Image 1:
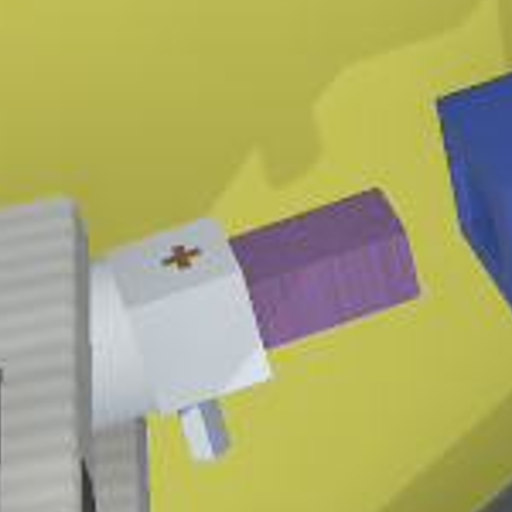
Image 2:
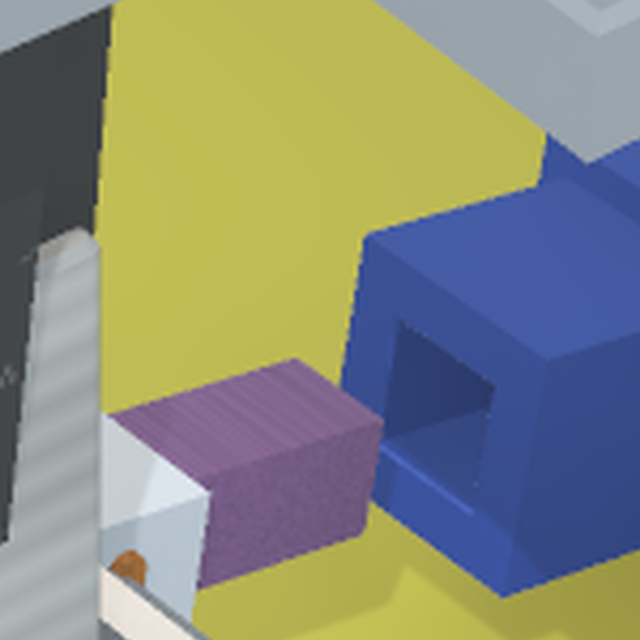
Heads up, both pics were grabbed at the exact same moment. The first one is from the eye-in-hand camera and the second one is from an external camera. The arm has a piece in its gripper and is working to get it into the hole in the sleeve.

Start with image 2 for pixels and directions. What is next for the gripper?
It's lined up and straight, so slide it straight in.
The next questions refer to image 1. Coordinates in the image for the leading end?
(400, 240)
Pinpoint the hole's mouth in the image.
(479, 212)
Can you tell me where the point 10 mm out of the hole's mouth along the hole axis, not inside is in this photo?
(364, 252)
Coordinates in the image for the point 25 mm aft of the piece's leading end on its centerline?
(113, 340)
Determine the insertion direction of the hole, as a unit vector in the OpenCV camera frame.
[0.95, -0.33, -0.02]
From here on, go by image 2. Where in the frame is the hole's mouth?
(433, 415)
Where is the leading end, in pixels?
(333, 444)
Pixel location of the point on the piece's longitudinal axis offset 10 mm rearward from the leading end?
(183, 492)
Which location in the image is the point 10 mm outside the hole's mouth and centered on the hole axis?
(287, 461)
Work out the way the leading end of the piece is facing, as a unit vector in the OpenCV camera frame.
[0.73, -0.20, 0.66]
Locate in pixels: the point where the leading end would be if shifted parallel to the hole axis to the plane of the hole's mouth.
(433, 413)
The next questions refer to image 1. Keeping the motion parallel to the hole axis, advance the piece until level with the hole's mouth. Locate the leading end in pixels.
(480, 213)
